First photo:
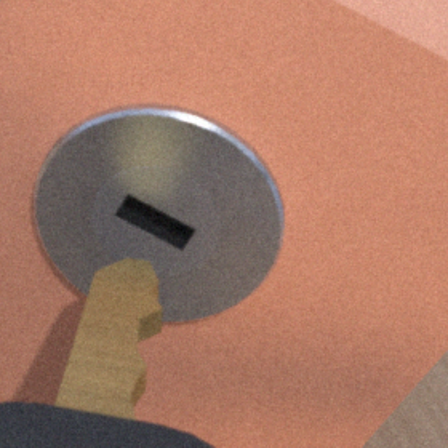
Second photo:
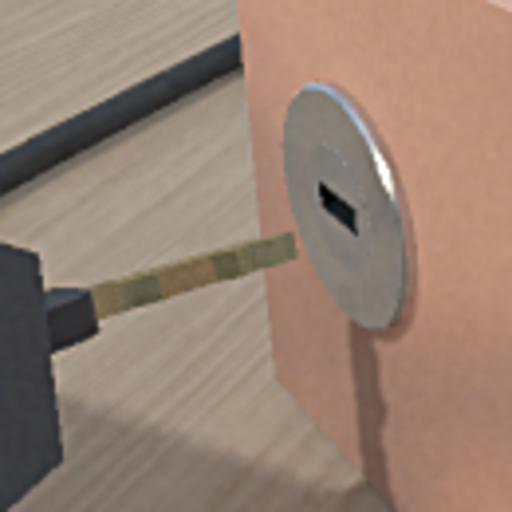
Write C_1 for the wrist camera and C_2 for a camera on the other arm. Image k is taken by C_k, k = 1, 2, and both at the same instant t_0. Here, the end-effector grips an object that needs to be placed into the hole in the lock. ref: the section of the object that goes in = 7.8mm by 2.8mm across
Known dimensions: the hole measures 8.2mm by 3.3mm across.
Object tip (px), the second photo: [291, 244]
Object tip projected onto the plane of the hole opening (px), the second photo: [339, 228]
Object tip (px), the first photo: [137, 270]
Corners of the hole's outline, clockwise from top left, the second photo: [318, 179], [356, 209], [358, 237], [321, 206]
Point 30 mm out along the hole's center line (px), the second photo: [59, 299]
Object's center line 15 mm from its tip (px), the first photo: [113, 371]
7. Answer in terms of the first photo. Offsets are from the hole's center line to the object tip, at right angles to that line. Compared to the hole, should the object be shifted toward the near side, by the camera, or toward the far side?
Toward the near side, 2 mm.
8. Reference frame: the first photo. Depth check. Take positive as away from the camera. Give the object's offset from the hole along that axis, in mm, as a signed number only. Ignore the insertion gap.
+2
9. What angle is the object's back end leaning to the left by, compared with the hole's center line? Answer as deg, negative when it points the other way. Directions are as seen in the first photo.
2
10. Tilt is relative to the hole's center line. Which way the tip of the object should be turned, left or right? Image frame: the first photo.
It should be turned to the left.
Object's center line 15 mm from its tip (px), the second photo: [153, 285]
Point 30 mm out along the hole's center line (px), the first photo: [114, 441]
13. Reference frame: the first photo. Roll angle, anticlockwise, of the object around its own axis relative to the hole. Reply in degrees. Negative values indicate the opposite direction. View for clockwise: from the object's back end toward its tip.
25
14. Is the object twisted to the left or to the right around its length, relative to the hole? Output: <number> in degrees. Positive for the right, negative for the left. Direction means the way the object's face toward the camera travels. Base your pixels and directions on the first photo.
-25
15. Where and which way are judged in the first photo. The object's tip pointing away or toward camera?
away
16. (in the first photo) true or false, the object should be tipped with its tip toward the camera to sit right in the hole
true
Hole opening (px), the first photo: [155, 222]
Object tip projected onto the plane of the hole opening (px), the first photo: [144, 237]
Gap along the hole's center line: 6 mm
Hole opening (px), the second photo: [338, 207]
